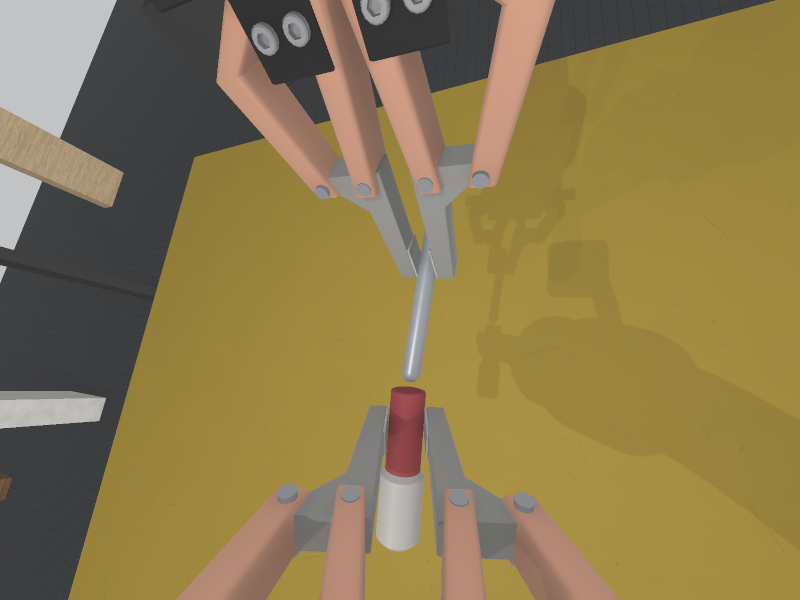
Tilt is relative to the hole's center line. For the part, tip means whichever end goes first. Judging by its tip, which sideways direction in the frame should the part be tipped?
Right
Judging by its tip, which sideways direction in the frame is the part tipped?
Left
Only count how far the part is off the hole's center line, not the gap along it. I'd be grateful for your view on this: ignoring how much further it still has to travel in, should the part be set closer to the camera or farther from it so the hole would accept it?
closer
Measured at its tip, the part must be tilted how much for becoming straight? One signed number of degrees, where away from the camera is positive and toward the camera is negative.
+4°
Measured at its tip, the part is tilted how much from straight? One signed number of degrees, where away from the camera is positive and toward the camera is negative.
-4°
